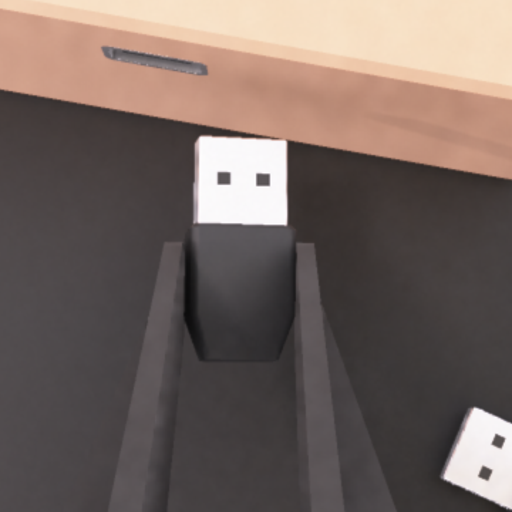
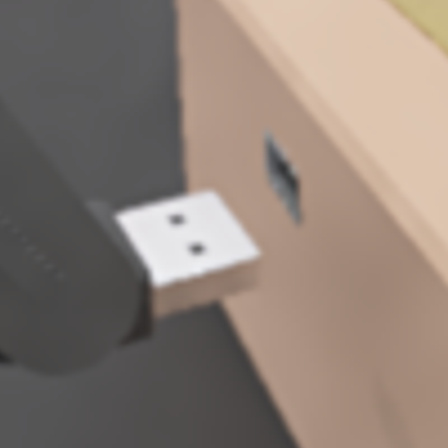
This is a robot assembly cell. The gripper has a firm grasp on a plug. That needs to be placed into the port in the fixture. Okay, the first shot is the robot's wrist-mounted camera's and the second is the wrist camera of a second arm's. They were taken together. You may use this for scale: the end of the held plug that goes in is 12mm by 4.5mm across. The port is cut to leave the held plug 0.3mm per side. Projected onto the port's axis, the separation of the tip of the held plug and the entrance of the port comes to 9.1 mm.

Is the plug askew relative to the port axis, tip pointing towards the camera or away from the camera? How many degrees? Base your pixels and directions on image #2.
Away, 8°

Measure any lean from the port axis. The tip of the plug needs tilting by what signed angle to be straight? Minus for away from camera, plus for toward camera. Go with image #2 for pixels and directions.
+8°

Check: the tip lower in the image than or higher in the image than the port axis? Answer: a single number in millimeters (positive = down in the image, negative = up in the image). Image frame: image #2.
5.8

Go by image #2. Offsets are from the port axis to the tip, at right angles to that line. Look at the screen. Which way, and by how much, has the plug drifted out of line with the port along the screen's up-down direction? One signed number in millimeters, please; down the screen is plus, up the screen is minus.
+5.8 mm

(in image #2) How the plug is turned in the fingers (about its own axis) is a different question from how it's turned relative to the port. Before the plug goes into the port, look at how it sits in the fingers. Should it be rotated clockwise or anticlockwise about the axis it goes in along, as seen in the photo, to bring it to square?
It should be rotated anticlockwise.

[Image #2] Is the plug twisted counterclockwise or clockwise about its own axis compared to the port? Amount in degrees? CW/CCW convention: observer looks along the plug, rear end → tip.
Clockwise, 11°

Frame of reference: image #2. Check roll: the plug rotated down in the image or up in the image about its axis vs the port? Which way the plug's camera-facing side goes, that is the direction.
Down

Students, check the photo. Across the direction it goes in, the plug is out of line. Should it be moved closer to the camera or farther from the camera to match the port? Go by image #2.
Farther

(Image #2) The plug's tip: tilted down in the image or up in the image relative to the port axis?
Up

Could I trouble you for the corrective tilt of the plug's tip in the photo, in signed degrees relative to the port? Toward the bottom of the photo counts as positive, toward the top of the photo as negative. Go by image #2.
+5°

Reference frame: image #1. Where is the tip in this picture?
(241, 140)

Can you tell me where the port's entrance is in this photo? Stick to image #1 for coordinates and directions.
(155, 60)

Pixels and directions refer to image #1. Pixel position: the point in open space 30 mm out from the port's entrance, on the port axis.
(111, 275)

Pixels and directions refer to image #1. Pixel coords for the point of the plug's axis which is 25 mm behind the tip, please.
(238, 325)

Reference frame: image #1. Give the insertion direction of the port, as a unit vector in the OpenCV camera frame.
[0.16, -0.96, 0.20]

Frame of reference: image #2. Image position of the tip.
(236, 238)

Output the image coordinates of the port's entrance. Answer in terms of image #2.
(282, 176)

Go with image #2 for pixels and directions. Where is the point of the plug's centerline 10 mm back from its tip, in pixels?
(148, 262)

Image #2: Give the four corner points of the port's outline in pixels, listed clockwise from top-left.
(266, 134), (297, 179), (299, 220), (267, 174)

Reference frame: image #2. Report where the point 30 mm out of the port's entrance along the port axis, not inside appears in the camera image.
(23, 219)

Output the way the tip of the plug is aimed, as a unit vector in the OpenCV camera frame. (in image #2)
[0.81, -0.25, 0.53]

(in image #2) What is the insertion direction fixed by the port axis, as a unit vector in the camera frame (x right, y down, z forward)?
[0.90, -0.17, 0.40]

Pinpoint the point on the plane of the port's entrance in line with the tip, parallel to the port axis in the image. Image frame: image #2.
(318, 224)

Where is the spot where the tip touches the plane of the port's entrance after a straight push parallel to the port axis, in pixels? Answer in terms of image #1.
(252, 77)
